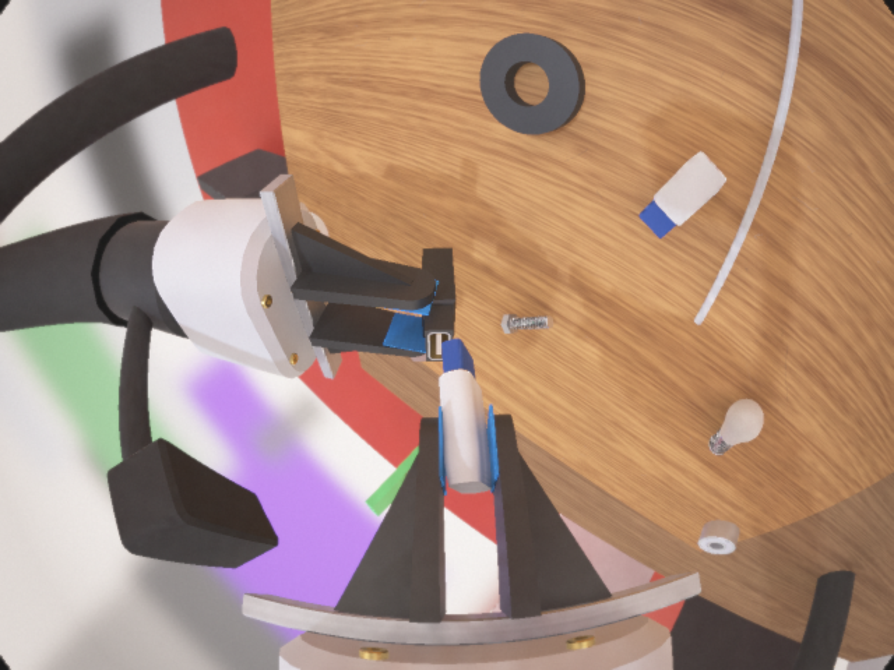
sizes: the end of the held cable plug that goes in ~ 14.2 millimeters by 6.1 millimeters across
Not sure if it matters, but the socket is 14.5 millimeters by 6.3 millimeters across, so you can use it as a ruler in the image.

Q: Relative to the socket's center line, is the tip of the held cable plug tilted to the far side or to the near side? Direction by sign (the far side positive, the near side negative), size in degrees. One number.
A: -2

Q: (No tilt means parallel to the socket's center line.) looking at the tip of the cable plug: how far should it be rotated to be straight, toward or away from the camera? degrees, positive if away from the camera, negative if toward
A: +2°

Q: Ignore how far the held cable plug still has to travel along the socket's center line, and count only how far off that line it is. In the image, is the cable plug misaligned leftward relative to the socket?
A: No

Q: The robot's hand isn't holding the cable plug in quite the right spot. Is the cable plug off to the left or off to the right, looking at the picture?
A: It's off to the right.

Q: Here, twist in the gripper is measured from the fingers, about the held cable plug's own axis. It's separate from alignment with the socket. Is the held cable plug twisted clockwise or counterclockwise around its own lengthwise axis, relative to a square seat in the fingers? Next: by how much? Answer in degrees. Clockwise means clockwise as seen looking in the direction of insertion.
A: counterclockwise, 18°

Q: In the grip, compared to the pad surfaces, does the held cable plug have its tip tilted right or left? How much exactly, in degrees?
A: left, 2°

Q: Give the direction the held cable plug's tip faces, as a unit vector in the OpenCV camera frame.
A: [-0.06, -0.79, 0.61]

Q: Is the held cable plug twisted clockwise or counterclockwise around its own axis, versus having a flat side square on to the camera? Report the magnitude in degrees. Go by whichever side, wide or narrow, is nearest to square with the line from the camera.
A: counterclockwise, 16°

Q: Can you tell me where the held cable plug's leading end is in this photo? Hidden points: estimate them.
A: (458, 352)

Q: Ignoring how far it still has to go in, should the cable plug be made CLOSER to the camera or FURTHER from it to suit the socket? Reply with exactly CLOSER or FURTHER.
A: FURTHER

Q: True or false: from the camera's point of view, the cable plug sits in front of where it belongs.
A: True

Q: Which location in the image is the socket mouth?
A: (439, 346)

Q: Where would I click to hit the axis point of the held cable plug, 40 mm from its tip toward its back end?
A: (470, 484)

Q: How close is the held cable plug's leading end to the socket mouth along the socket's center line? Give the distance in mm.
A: 12 mm

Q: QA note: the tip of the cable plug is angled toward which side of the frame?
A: Left

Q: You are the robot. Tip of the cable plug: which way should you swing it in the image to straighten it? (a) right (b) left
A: a

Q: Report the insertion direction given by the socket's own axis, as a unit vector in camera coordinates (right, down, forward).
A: [-0.03, -0.77, 0.64]

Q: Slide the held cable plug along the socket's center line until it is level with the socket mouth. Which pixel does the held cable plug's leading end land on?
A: (456, 323)

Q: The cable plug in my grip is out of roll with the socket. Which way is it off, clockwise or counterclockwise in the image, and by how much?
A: Counterclockwise, by 22°.

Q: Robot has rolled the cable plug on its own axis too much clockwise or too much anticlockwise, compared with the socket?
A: anticlockwise
